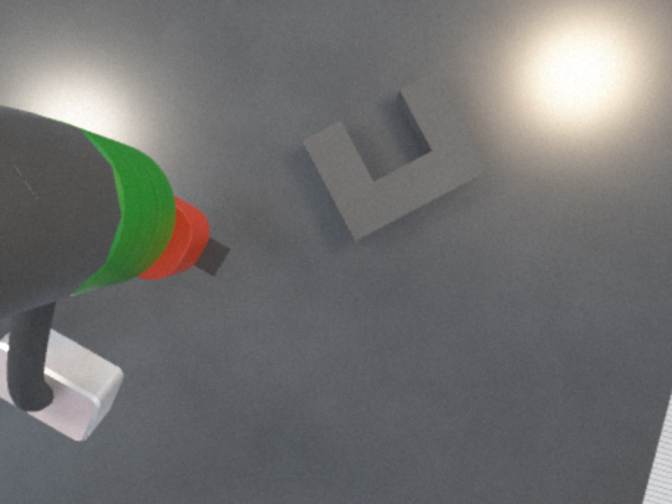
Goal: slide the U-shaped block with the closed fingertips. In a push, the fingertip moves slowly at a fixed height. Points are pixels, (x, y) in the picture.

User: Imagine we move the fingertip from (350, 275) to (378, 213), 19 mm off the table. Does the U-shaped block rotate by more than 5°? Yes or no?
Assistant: Yes
